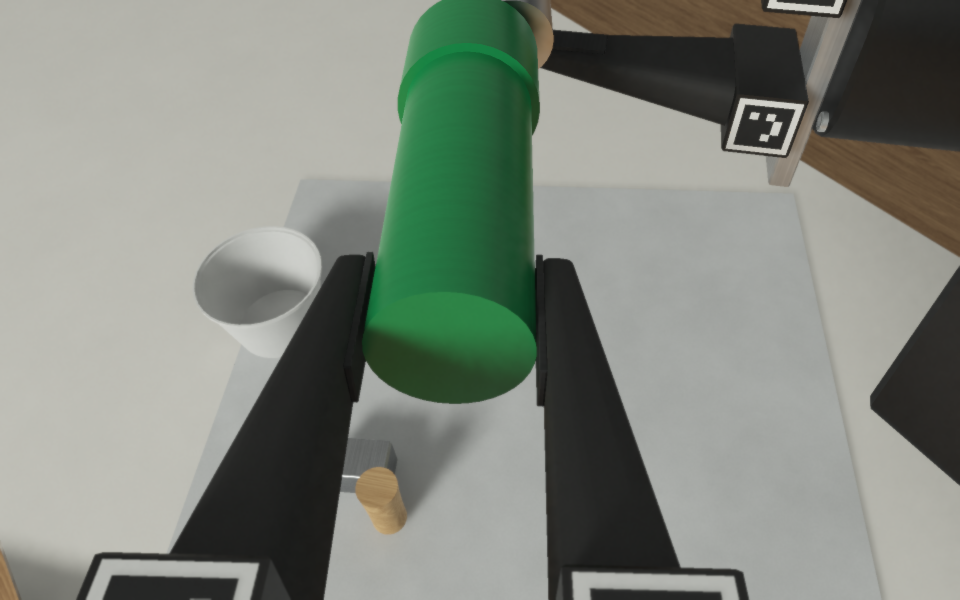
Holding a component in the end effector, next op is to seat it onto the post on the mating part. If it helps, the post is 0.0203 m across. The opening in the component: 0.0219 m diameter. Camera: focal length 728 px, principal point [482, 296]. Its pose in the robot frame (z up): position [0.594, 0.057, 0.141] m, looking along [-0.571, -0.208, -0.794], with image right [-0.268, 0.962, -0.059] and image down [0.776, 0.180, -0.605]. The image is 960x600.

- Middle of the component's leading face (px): [472, 56]
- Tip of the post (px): [511, 41]
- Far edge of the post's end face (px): [509, 78]
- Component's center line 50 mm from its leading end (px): [462, 185]
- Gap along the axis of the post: 3.5 mm
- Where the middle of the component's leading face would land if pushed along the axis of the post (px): [473, 49]
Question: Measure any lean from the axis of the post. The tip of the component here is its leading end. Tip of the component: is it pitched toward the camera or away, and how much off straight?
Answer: Away, 2°
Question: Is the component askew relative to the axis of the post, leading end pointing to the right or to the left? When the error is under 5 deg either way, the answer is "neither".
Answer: neither
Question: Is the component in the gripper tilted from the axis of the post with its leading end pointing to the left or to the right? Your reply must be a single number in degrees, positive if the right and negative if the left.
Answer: 0
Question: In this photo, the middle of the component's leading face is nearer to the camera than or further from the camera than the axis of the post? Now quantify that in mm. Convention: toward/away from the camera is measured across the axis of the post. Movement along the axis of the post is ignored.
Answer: Further, 2.4 mm
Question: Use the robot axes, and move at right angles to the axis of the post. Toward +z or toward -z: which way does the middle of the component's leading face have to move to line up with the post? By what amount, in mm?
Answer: +z, 1.7 mm
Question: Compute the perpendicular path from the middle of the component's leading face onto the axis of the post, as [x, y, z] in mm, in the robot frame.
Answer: [-2.4, 8.9, 1.7]
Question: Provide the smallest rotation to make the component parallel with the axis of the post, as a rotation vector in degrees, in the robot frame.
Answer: [-1, 2, 0]
